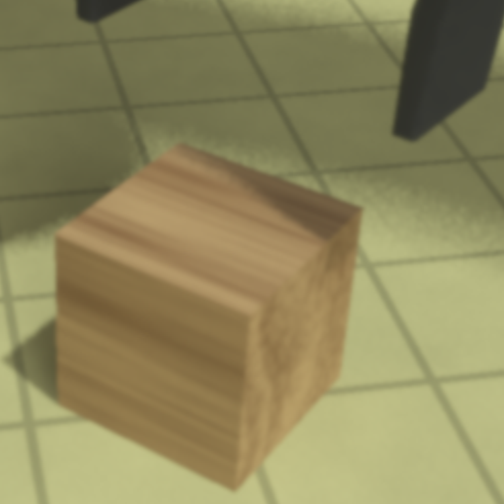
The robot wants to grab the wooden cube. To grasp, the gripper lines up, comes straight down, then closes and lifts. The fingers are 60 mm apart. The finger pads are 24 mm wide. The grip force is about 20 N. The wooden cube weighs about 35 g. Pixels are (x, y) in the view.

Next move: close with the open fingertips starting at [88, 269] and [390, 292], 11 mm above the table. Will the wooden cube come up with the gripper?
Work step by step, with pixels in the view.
Way in: clear.
The fingers overlap it by 28 mm from their tips.
They meet a corner or a slope.
That's too steep for friction to hold.
Answer: No.
